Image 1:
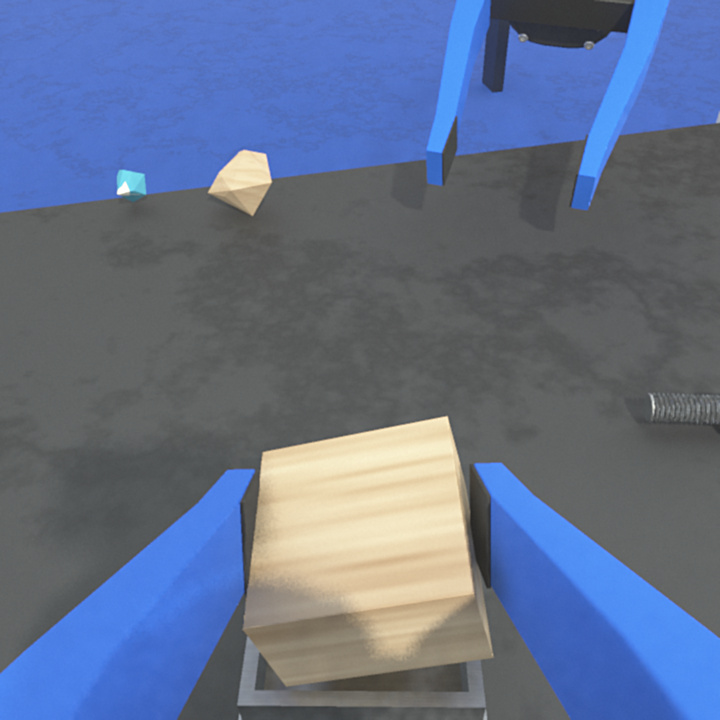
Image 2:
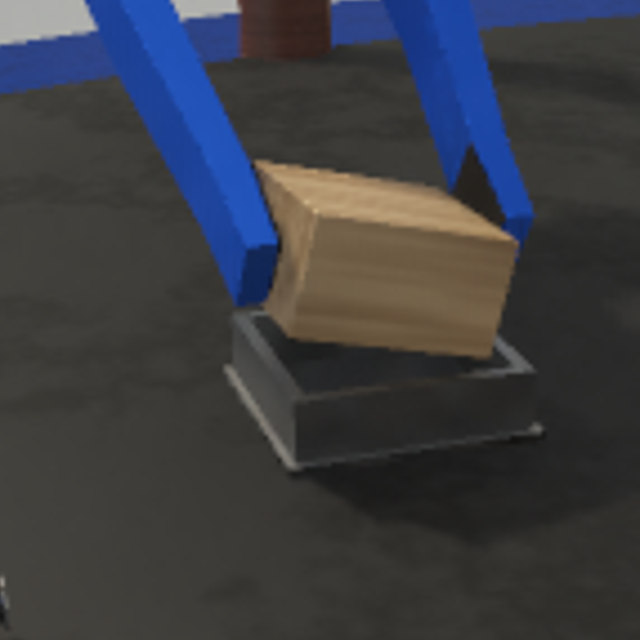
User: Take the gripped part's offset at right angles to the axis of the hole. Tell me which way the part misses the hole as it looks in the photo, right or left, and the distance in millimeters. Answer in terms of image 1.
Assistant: Right, 5.0 millimeters
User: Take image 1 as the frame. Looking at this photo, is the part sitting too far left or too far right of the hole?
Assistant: It's sitting too far right.
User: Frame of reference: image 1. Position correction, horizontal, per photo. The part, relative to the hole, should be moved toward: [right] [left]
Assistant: Left
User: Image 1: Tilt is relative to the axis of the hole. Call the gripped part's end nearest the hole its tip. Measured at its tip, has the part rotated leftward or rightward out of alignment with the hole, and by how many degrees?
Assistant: Rightward, 14°
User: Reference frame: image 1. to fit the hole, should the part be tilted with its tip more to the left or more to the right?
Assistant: left
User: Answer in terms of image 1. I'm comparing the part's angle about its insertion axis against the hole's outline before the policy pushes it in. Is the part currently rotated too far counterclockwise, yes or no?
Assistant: Yes.
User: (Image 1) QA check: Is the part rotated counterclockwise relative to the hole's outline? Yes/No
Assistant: Yes
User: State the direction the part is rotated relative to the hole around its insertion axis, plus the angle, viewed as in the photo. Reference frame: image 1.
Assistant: counterclockwise, 2°
